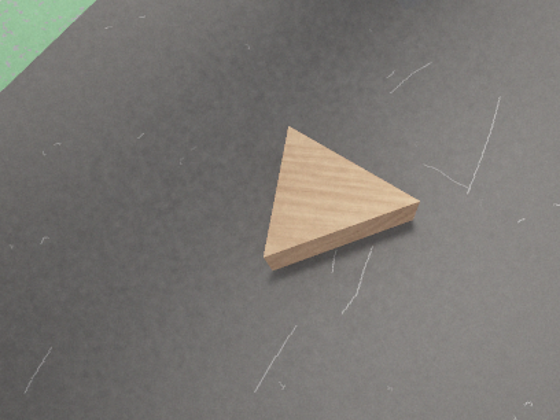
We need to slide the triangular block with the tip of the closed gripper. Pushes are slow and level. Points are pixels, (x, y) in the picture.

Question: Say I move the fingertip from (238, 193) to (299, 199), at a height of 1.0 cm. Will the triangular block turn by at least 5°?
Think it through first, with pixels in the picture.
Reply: In the picture, it goes mostly right.
The center of mass is at (325, 202).
The push's line passes through the center of mass.
Pushing right, through the center of mass, slides it with almost no turn.
Answer: No.
